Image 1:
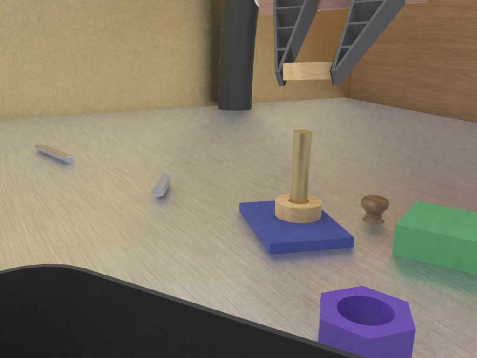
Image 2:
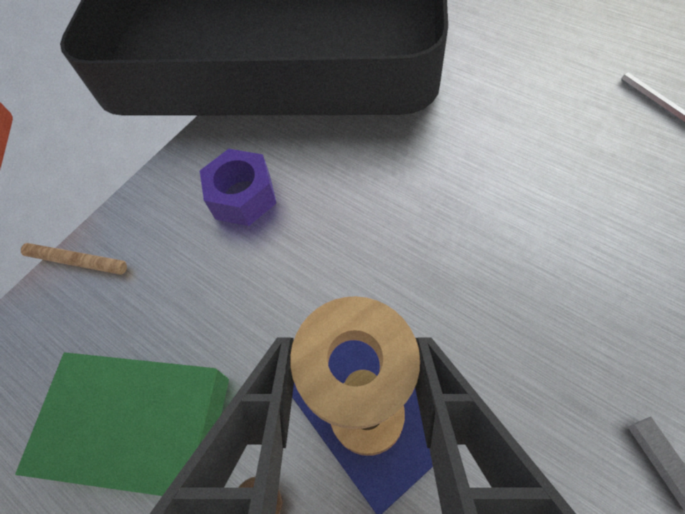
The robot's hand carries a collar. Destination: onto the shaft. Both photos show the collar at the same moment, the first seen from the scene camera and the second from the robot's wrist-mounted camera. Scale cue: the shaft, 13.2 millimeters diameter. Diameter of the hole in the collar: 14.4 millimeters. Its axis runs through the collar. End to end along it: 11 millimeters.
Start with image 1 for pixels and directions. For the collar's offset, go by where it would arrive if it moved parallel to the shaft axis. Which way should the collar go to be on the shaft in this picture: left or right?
left
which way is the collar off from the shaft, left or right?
right
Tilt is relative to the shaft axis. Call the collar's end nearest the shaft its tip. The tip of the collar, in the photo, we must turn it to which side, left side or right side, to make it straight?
left
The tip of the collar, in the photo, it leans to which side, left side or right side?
right
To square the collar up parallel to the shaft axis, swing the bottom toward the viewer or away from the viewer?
away
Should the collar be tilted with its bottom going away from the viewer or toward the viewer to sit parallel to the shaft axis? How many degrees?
away, 5°
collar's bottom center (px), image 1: (307, 79)
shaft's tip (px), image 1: (302, 131)
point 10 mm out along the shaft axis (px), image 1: (303, 116)
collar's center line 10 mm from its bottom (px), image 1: (307, 64)
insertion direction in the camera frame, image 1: [-0.02, 0.96, 0.29]
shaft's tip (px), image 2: (362, 388)
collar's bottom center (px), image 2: (353, 365)
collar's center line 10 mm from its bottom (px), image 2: (355, 358)
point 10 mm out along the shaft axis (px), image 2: (361, 382)
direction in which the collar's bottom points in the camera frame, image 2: [0.00, 0.40, 0.92]
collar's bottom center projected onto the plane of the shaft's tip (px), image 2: (359, 391)
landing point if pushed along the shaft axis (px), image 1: (304, 131)
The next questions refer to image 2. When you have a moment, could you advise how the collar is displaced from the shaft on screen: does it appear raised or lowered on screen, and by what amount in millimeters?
Lowered, 0.9 mm
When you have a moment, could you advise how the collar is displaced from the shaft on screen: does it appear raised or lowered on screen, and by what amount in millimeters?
Lowered, 0.9 mm
